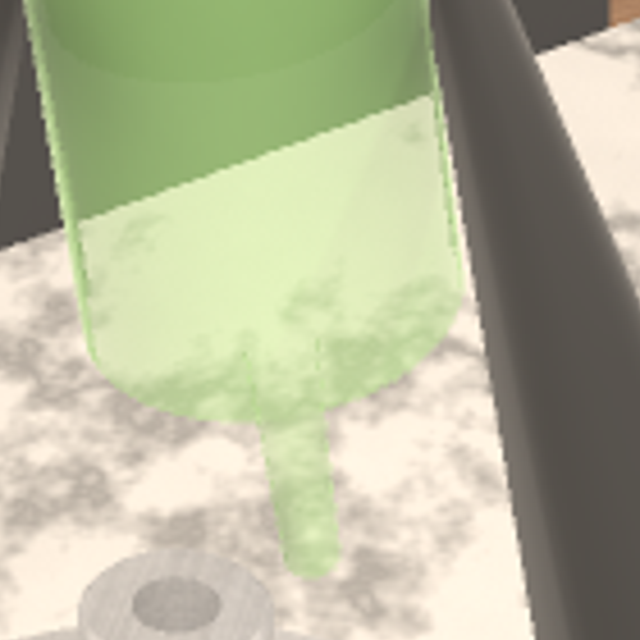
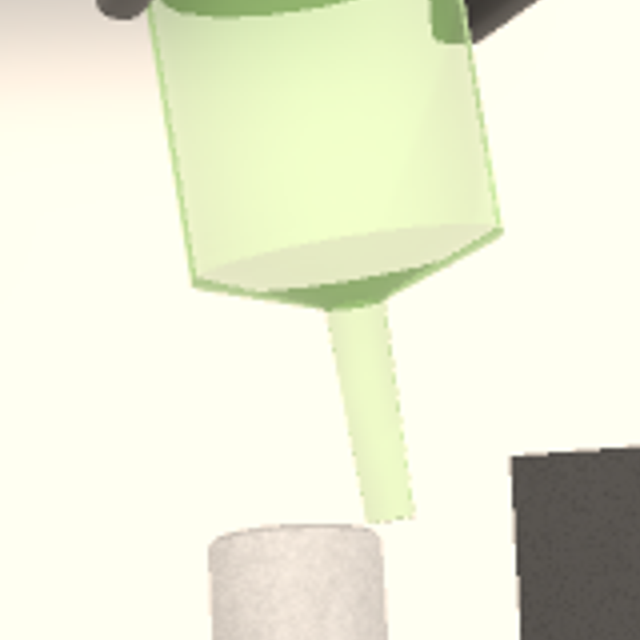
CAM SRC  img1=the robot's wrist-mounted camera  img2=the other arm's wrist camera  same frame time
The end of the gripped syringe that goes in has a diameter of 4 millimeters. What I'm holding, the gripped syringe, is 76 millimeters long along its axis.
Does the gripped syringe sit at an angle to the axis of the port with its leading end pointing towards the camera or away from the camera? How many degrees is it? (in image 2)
8.3° away
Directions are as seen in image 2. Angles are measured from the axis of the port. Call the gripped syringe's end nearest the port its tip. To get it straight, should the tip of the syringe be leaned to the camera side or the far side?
Lean it 8.3° to the camera side.
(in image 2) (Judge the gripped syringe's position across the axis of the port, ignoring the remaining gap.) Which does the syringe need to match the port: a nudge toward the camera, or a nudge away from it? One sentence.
It needs a nudge toward the camera.
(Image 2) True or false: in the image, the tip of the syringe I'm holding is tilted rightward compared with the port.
True
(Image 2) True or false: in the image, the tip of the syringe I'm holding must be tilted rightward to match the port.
False
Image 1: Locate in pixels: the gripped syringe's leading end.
(312, 557)
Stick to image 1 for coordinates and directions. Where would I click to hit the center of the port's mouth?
(176, 604)
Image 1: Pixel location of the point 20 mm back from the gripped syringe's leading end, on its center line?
(266, 255)
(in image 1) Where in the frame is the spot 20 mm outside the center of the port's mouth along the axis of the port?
(182, 277)
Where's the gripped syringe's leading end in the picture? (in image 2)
(390, 520)
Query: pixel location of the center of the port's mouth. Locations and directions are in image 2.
(294, 538)
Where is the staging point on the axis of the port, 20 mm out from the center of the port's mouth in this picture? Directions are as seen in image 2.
(278, 233)
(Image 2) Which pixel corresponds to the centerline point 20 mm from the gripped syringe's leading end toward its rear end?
(340, 219)
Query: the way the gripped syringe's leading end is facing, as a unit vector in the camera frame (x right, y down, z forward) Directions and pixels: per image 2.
[0.16, 0.99, -0.05]
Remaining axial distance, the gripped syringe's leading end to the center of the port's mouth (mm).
1.6 mm
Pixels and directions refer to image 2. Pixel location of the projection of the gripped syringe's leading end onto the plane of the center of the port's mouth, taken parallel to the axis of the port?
(392, 545)
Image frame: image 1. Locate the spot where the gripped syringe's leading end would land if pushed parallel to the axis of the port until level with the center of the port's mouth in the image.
(311, 583)
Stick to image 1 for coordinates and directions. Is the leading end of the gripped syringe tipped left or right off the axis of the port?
Right
